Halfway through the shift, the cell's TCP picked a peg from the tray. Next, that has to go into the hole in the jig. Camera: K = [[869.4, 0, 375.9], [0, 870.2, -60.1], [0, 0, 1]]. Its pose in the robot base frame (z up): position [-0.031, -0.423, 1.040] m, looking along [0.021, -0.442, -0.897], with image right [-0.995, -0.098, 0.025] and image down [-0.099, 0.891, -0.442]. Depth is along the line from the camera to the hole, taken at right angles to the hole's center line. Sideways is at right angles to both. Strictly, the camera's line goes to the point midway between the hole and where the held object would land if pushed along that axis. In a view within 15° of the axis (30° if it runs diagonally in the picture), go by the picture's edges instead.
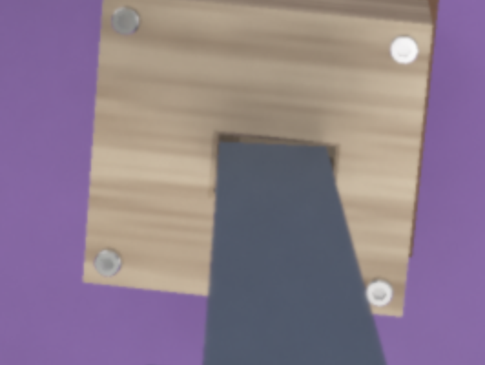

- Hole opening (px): [273, 170]
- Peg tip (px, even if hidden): [271, 164]
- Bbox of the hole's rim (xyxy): [212, 135, 335, 206]
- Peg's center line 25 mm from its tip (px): [275, 214]
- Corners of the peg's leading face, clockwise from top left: [224, 145], [320, 149], [316, 183], [221, 180]
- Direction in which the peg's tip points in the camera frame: [-0.15, -0.11, 0.98]
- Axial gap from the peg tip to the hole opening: 2.0 mm
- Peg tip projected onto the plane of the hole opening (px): [272, 161]
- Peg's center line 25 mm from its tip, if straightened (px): [250, 211]

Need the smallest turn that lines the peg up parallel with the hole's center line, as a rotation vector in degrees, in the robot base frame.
[1, 9, -5]

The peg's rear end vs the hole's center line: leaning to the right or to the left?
Right

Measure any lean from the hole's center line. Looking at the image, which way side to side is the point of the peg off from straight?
Left

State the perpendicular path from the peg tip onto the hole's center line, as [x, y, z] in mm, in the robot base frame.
[-0.4, 1.7, -1.0]

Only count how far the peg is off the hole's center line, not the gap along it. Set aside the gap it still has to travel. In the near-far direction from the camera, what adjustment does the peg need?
Move it farther from the camera.

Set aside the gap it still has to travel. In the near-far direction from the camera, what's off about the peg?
It's too near the camera.

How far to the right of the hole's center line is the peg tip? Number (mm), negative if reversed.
-1.0
